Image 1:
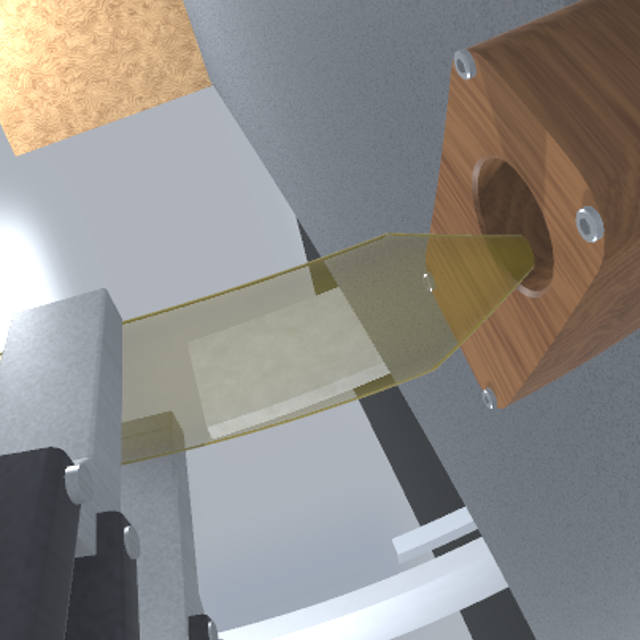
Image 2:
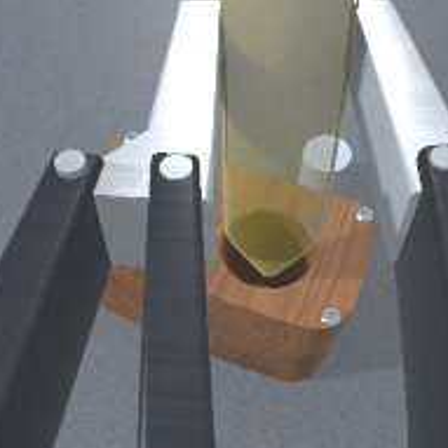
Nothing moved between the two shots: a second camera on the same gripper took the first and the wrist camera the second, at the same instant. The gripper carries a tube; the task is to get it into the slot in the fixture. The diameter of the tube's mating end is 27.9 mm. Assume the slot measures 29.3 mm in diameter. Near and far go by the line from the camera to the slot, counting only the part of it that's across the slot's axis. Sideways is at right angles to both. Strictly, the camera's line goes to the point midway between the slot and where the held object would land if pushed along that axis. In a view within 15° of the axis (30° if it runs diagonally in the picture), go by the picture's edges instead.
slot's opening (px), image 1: (510, 227)
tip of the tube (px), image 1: (526, 252)
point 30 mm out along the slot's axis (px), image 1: (380, 287)
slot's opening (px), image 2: (269, 248)
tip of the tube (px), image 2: (269, 267)
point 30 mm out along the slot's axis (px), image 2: (277, 197)
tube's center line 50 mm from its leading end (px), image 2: (278, 163)
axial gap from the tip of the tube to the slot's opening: 1 mm
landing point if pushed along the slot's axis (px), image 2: (269, 269)
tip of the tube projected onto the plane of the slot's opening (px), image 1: (531, 249)
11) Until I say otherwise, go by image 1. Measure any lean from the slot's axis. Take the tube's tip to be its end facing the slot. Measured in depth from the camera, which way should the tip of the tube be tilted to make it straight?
Away from the camera
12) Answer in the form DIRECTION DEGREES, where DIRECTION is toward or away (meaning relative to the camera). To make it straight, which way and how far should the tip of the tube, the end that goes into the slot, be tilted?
away 4.7
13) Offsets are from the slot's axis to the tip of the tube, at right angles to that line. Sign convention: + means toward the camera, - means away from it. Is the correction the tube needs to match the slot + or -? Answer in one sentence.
The correction is -.
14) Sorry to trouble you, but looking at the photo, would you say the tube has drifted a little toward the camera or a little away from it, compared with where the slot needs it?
toward
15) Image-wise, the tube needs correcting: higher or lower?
Higher
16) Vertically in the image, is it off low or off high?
Low
